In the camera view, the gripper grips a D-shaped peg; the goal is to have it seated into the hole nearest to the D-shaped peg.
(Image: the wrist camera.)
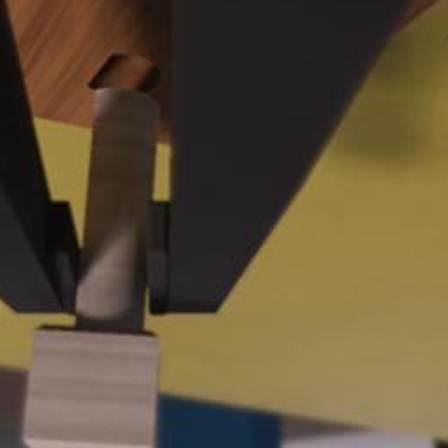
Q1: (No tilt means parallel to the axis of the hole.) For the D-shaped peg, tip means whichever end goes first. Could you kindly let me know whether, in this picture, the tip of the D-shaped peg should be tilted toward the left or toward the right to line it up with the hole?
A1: The tip should be tilted toward the left.

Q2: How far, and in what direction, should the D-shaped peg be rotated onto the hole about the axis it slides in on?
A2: 25.4 degrees clockwise
